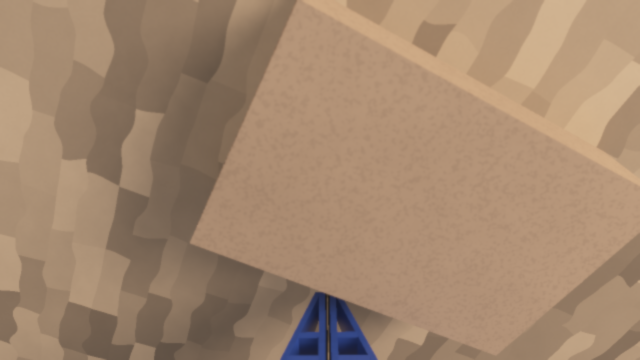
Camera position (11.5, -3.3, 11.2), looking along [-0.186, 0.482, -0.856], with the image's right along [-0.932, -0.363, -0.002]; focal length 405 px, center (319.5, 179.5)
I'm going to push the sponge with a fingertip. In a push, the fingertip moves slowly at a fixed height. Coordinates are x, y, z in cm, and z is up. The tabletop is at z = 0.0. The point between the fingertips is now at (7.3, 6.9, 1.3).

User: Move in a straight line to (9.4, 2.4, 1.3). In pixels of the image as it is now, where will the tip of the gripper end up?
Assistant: (318, 181)

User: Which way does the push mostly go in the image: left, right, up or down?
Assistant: up

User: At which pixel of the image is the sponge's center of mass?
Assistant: (412, 193)

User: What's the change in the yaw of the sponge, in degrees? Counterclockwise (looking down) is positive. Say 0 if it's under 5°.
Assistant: -29

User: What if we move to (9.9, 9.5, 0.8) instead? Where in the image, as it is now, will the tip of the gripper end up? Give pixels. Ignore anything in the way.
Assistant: (237, 320)
